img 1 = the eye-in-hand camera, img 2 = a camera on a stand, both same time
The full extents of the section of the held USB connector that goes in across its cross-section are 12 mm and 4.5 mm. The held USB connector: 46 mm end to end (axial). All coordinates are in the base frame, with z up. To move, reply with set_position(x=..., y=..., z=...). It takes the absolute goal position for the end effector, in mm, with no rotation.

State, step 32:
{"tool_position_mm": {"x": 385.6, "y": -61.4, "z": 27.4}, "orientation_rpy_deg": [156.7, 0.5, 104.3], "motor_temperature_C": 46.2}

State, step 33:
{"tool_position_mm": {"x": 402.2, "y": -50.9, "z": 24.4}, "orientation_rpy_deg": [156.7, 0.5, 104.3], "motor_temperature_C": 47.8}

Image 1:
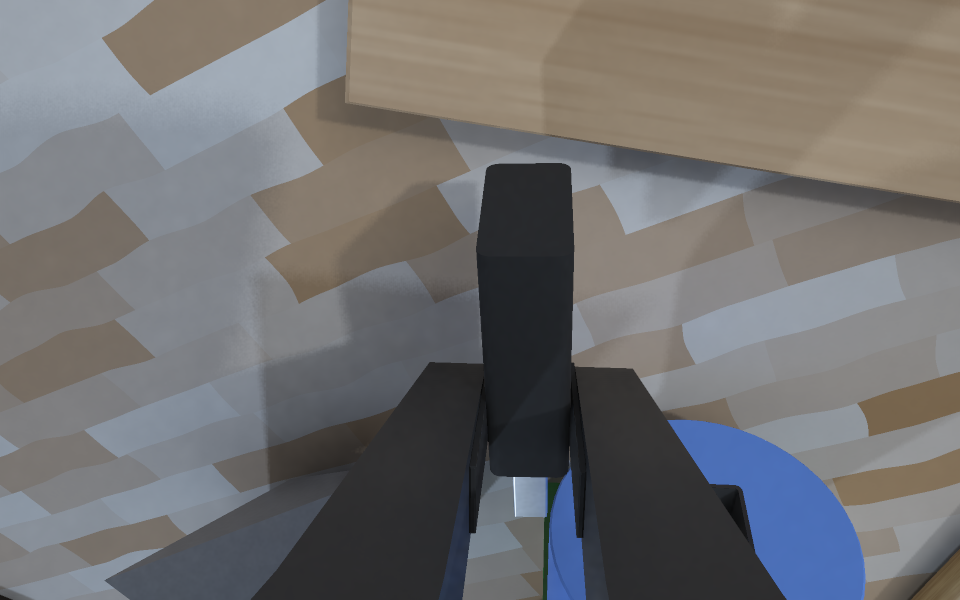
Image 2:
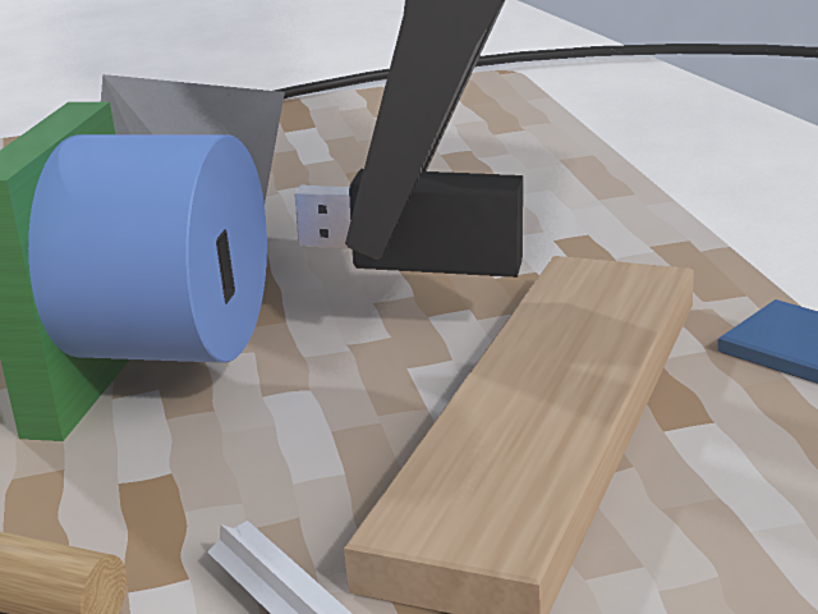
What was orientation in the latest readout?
[156.7, 0.5, 104.3]
